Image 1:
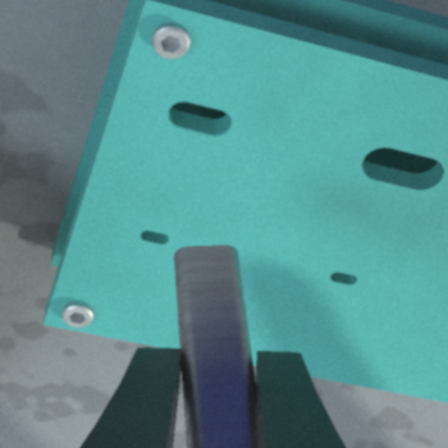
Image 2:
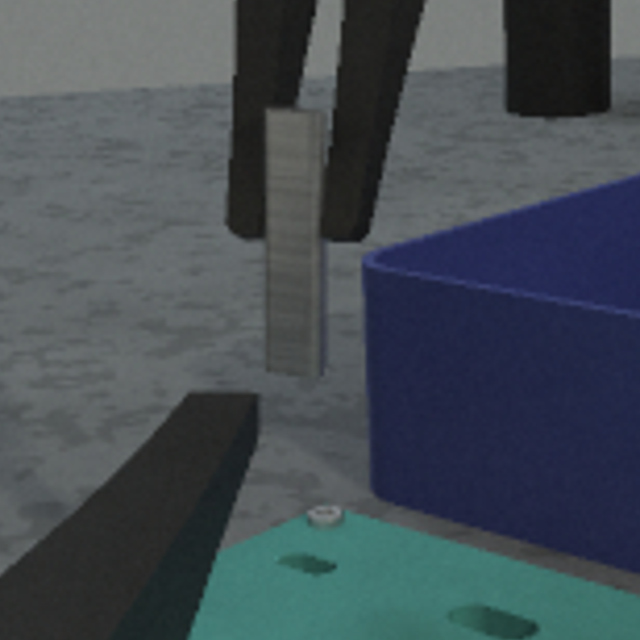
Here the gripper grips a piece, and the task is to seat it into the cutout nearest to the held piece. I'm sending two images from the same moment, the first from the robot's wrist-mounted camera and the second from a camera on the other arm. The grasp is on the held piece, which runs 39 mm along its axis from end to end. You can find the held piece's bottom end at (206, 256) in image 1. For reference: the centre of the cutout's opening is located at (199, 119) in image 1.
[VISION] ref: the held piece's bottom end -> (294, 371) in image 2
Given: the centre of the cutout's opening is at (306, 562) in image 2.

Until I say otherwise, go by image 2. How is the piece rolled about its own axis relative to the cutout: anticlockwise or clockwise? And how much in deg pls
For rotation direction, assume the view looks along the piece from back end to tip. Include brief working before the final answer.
Across its tip, its midline runs from (266, 367) to (323, 376)
Matched to the cutout, that would run from (272, 365) to (317, 378)
So it's rolled about 16° anticlockwise
Answer: Anticlockwise, 16°
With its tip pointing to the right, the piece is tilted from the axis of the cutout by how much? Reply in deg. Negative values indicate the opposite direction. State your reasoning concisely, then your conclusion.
Tip at (294, 371)
30 mm back along its center line: (295, 173)
If it were straight, that would be at (284, 173)
The difference has a component of 10.7 px to the right
At about 6.95 px/mm, that's 10.7 / 6.95 = 1.5 mm
Its back end leans asin(1.5 / 30) = 3° that way, so its tip points to the left
Answer: -3
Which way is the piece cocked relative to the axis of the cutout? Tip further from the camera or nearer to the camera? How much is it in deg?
Further, 1°
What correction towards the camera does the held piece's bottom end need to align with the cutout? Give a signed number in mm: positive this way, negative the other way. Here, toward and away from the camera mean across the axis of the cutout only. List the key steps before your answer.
Image 2: tip at (294, 371), cutout at (306, 562)
Image 1: tip at (206, 256), cutout at (199, 119)
Let g be the gap along the axis, d the offset away from image 2's camera, and s the offset to the right in image 2
s ≈ -0.3 mm
In image 2 it looks 28.0 mm out along the axis: 0.92 g + 0.39 d = 28.0
In image 1 it looks 19.9 mm out along the axis: 0.59 g - 0.71 d - 0.37 s = 19.9
Solving: g = 31.2 mm, d = -1.9 mm
Answer: -1.9
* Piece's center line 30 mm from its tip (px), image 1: (222, 415)
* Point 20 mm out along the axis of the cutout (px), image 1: (201, 197)
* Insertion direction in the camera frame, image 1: [-0.04, -0.67, 0.74]
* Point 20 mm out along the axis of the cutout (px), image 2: (300, 439)
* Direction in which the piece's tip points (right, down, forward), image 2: [-0.04, 0.97, 0.23]
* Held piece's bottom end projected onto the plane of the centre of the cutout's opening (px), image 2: (304, 567)
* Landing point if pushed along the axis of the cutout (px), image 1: (203, 127)
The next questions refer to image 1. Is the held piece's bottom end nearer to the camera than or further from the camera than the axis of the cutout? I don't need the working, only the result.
Further
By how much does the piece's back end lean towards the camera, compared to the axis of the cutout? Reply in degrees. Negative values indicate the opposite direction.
+1
